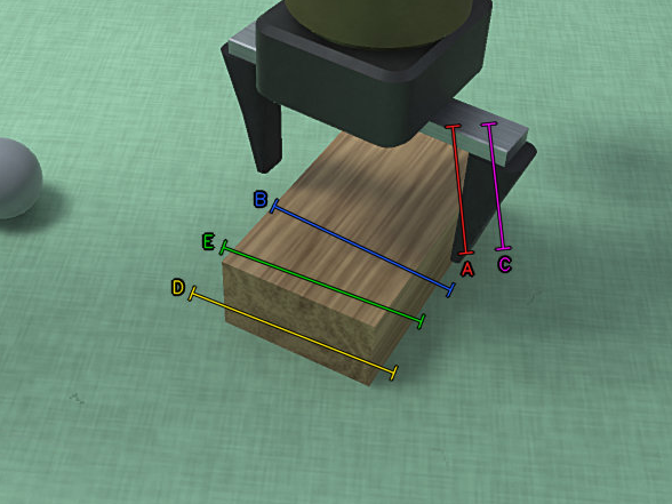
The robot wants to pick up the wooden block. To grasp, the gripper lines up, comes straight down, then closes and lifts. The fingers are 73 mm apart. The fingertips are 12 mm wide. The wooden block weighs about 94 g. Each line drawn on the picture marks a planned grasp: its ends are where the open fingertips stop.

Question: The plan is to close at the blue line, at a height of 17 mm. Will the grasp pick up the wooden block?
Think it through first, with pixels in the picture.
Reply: Open fingertips: [274, 206] and [450, 289]
Way in: clear.
The fingers overlap it by 12 mm from their tips.
Width at the pads: 56 mm
Once gripped, the pads press on it about 5° from head-on.
Weight: about 94 g
Center of mass: [363, 237], 7 mm horizontally from the middle of where it's gripped
The pads can hold that.
Answer: Yes.
